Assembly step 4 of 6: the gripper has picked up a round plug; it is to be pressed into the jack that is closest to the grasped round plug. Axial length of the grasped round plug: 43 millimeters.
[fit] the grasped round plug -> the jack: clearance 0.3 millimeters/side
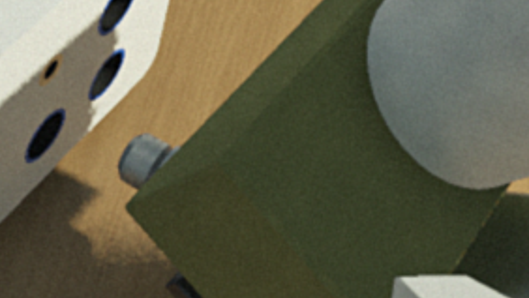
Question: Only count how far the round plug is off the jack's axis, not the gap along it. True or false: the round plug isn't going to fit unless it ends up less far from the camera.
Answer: True

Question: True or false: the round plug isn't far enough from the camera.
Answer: False

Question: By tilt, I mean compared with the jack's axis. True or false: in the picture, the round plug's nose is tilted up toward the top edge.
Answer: False

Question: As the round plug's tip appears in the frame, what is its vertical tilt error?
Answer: Tip tilted down

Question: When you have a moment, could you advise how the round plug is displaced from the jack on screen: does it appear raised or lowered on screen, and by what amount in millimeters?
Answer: Raised, 10.8 mm

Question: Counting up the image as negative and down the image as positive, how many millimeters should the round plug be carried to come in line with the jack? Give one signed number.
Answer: +10.8 mm

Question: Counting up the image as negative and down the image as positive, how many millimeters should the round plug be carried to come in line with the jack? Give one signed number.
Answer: +10.8 mm
